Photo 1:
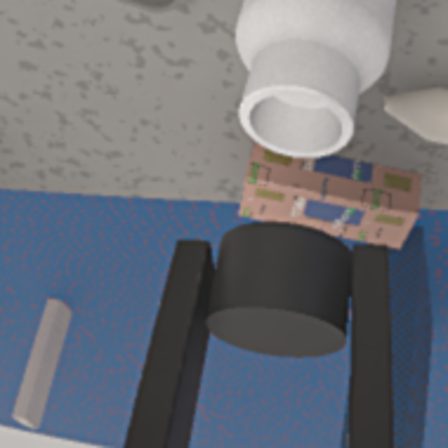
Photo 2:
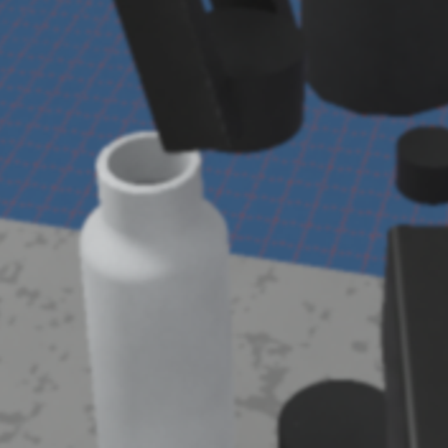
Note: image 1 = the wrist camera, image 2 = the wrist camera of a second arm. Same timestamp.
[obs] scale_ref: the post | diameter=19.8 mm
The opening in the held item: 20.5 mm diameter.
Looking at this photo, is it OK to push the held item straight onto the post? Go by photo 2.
No. Swing the held item's tail end 3° to the left, pivoting on its leading end. Move the held item 16.8 mm to the left and 8.5 mm further from the camera. Then push it straight on.
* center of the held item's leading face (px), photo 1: (286,252)
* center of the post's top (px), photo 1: (295,125)
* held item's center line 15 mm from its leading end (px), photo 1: (276,329)
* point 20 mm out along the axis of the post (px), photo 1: (274,225)
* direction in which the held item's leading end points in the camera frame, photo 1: [0.08, -0.81, 0.59]
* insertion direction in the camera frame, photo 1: [0.12, -0.78, 0.61]
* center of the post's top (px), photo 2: (148,160)
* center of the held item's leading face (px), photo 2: (237,116)
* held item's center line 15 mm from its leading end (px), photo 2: (238,45)
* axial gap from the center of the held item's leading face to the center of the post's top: 14.7 mm
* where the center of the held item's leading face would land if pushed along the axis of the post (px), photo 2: (239,182)
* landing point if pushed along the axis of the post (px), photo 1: (299,184)
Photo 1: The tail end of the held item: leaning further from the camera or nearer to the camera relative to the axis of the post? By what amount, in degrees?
further, 1°
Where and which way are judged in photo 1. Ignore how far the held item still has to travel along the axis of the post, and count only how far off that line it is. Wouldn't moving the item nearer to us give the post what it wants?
Yes
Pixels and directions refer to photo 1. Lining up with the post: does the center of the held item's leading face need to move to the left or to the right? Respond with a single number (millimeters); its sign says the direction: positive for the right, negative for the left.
-2.8
